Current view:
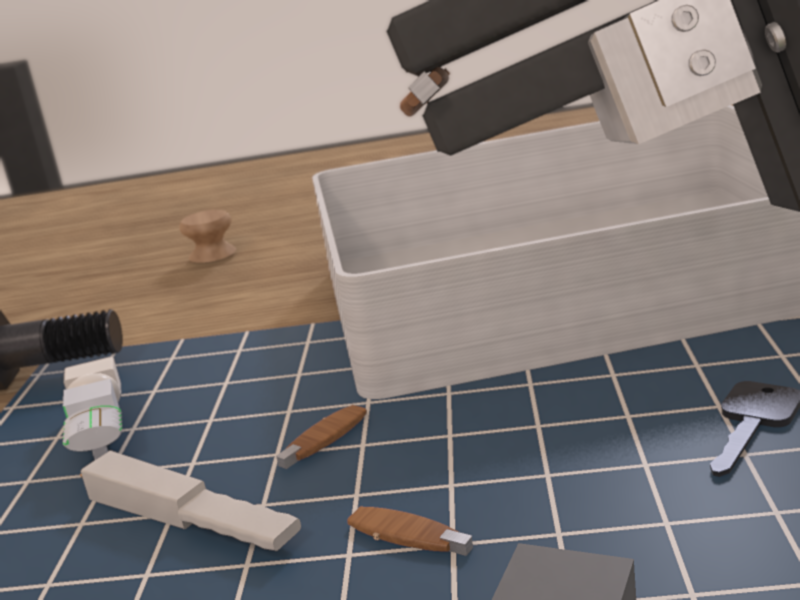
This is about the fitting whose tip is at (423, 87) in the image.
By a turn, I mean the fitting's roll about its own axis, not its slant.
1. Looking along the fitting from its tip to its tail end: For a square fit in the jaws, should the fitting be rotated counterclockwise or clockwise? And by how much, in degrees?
Clockwise, 20°
